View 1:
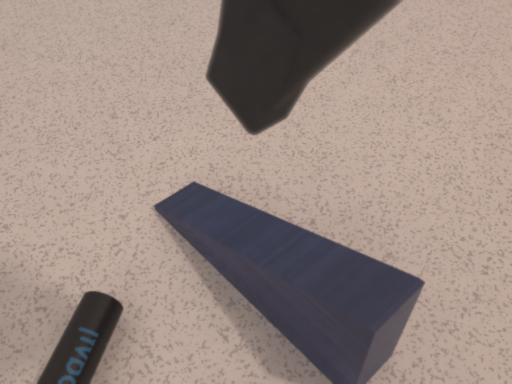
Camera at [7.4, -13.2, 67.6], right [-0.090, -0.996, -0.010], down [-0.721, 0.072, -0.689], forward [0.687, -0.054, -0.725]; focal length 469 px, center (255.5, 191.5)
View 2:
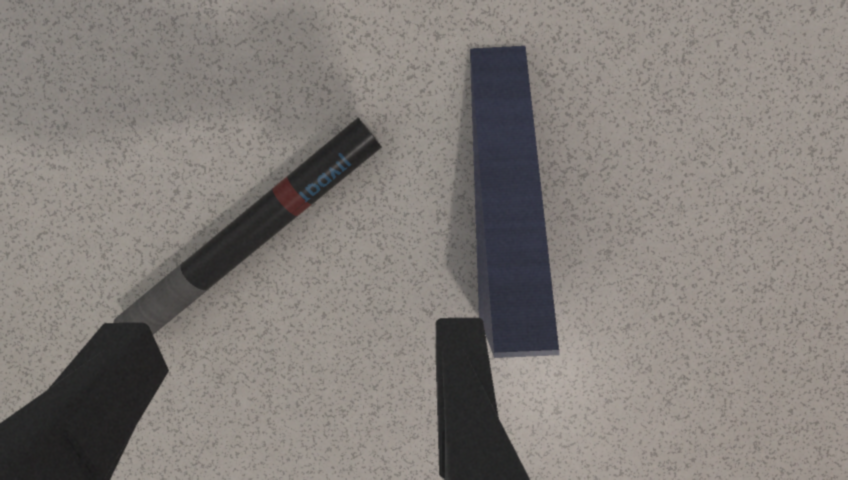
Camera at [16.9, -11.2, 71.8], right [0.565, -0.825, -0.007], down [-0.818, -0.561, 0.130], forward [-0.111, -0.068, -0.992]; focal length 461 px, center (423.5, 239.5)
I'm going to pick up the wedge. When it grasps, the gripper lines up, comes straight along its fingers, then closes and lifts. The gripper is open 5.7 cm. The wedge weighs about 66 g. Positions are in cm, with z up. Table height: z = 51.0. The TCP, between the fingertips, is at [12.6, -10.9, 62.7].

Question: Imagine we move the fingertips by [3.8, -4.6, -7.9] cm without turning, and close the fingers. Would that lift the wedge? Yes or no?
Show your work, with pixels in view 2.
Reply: Open fingertips: [437, 257] and [589, 255]
Their height above the table: 3.8 cm
Way in: clear.
The fingers overlap it by 0.4 cm from their tips.
Width at the pads: 2.3 cm
Once gripped, the pads press on it head-on.
Weight: about 66 g
Center of mass: [508, 230]
The pads can hold that.
Answer: Yes
